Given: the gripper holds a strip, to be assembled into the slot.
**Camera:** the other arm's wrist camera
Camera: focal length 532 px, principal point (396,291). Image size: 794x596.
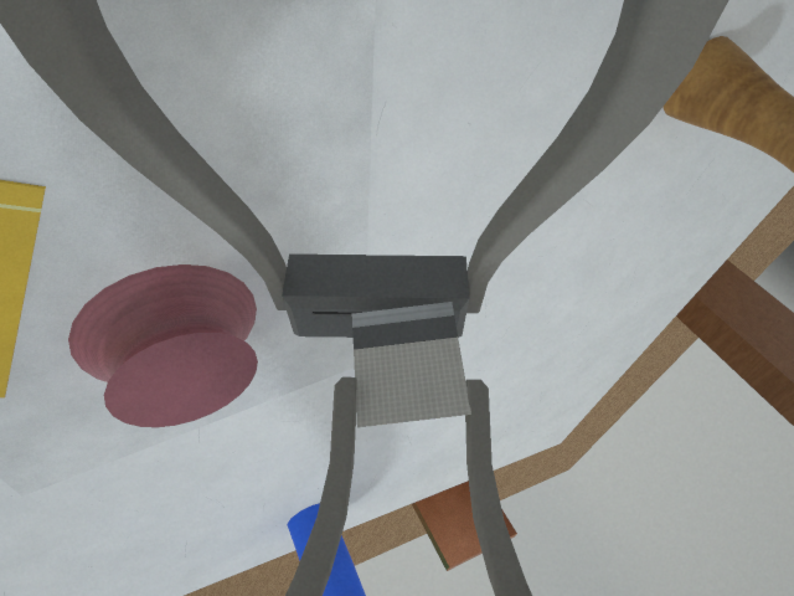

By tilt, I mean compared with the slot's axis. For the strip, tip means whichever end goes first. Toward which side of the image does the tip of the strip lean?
Left
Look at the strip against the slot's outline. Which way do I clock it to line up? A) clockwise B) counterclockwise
A
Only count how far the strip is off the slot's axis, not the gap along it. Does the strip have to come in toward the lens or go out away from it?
out
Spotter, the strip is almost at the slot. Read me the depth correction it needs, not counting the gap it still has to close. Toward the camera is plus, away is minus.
-6 mm
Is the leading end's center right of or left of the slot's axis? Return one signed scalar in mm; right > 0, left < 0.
10
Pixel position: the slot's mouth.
(361,314)
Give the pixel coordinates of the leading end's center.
(401,308)
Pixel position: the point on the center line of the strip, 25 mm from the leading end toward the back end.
(412,403)
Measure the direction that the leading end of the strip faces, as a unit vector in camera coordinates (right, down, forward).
[-0.09, -0.82, 0.57]
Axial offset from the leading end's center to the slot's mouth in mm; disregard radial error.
2 mm
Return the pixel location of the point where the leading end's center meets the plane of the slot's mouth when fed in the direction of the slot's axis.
(401,302)
